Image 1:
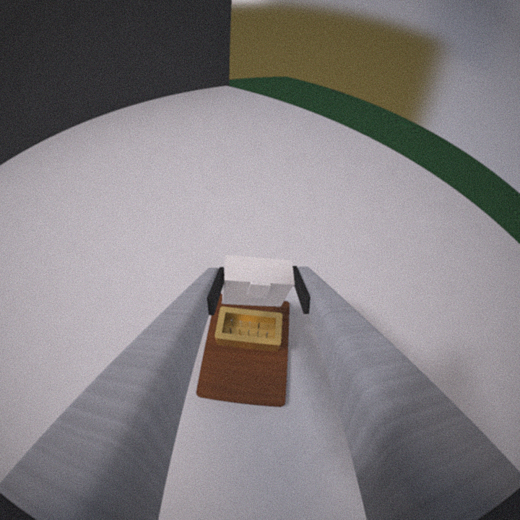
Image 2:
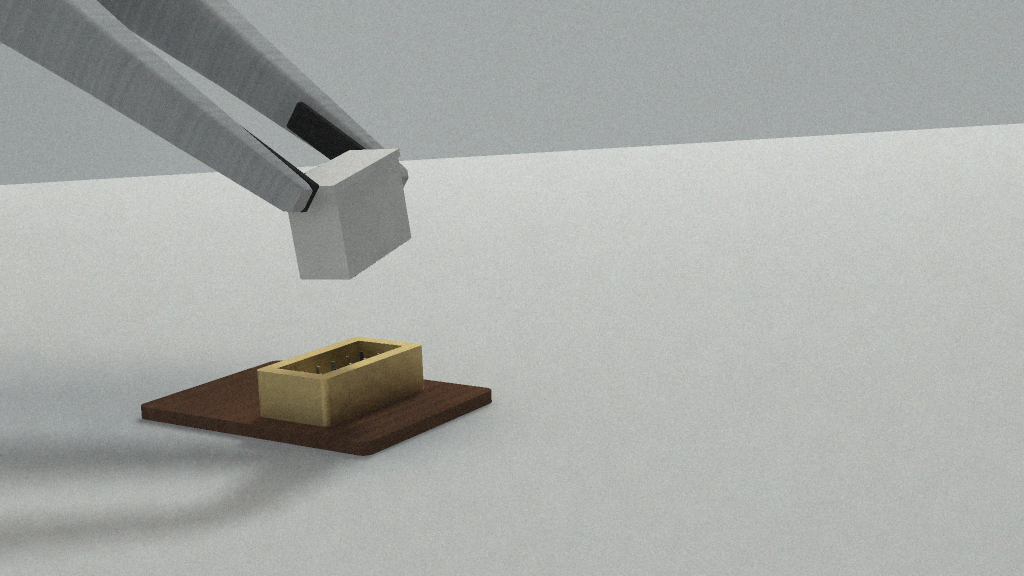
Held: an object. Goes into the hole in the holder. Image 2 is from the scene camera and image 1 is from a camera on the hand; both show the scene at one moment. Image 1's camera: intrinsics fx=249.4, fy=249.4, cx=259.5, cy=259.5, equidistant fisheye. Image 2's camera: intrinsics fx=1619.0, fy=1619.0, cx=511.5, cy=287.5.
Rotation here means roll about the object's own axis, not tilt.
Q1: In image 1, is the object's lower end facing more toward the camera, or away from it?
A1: away

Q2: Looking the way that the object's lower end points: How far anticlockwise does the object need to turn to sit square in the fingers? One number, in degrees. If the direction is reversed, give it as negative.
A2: -2

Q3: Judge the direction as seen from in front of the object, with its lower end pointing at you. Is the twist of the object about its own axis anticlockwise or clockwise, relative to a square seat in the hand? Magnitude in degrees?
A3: clockwise, 2 deg

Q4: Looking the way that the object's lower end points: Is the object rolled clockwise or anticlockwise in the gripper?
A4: anticlockwise

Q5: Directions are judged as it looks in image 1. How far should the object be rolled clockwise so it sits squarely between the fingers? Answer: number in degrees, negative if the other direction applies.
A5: 2
